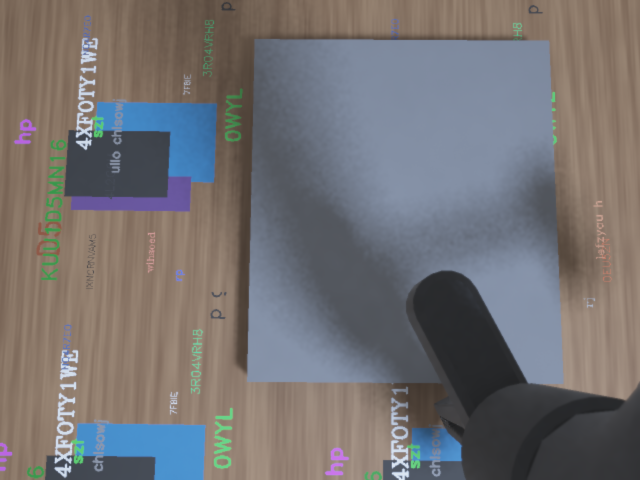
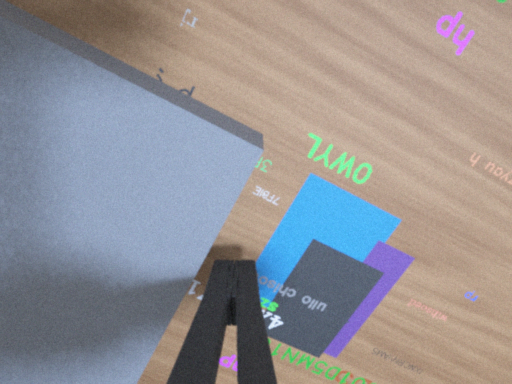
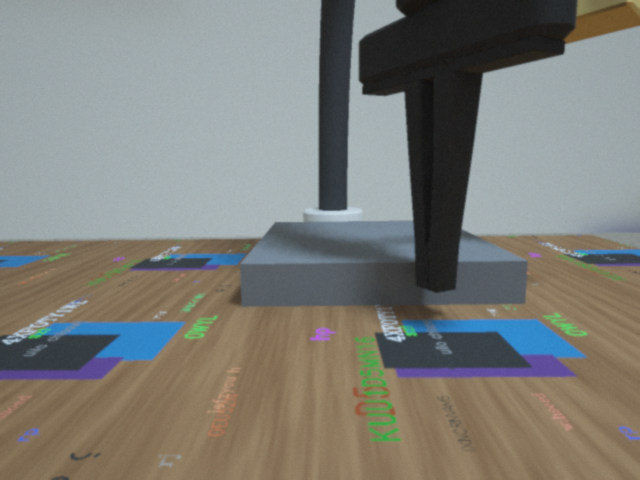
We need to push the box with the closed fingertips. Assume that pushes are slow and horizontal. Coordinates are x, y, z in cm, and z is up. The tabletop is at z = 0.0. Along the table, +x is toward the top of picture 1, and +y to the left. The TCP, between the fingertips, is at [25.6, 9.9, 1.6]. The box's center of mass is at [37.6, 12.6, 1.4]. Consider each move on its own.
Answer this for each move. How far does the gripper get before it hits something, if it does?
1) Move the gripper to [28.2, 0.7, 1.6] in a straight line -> About 1.9 cm
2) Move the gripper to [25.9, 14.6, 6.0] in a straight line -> All the way
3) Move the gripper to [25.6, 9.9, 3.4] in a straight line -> All the way
